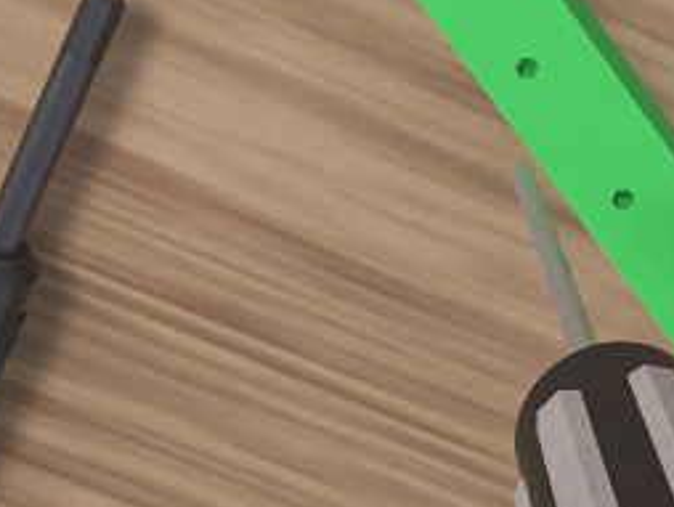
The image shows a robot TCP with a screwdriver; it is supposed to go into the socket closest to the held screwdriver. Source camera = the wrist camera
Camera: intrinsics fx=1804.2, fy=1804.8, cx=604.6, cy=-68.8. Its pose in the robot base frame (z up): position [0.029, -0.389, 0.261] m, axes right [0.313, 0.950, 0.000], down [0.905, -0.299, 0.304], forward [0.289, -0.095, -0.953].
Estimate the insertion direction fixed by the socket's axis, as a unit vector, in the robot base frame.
[0.00, 0.00, -1.00]

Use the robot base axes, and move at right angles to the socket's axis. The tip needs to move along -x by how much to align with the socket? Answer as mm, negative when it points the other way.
0.7

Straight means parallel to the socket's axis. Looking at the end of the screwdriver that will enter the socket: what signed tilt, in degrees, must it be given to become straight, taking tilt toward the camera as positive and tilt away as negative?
7°

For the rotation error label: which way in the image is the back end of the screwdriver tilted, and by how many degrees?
Right, 9°

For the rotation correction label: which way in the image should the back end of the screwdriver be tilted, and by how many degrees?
Left, 9°

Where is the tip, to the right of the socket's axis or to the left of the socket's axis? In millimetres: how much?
0.6 mm right

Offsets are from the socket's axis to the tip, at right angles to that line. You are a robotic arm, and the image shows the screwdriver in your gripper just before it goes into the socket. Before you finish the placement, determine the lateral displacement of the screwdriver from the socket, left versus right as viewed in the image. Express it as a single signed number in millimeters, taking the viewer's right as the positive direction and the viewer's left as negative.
+0.6 mm

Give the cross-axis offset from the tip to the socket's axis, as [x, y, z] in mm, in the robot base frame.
[-0.7, -0.4, 0.0]

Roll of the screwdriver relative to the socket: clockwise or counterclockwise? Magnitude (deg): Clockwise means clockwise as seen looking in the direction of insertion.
Can't tell exactly from this view: somewhere between 7 degrees clockwise and 26 degrees counterclockwise. I'd look again from closer, or from another side.

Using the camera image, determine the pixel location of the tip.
(521, 170)

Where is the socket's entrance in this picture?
(527, 69)

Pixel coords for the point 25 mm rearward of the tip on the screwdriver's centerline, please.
(546, 241)

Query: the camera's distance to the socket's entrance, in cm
26.9 cm

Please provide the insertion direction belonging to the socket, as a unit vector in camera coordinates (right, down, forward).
[0.00, -0.30, 0.95]

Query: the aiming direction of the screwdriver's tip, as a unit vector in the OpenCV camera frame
[-0.16, -0.20, 0.97]

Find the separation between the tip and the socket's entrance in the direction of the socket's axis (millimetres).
33.8

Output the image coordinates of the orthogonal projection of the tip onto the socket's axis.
(516, 166)

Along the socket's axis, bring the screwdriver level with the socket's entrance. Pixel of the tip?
(531, 72)
